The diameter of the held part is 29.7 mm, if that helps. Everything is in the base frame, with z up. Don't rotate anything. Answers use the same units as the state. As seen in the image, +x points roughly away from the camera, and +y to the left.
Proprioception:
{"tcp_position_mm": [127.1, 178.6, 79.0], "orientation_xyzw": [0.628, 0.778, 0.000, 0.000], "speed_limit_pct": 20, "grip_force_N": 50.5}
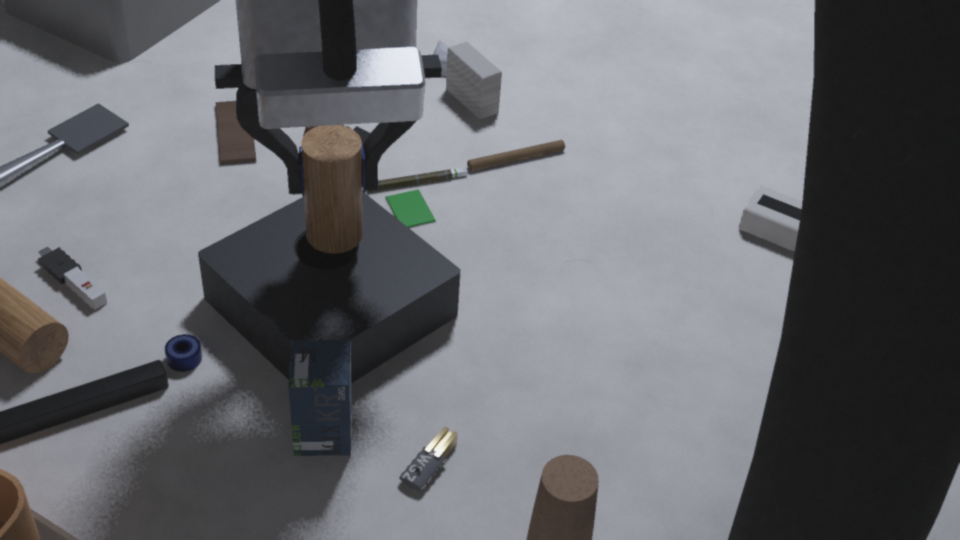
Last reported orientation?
[0.628, 0.778, 0.000, 0.000]
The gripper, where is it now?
[127.1, 178.6, 79.0]
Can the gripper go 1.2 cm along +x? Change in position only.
[12.0, 0.0, 0.0]
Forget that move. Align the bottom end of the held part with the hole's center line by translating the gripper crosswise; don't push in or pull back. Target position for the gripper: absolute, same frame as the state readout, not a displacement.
[129.1, 183.6, 79.0]
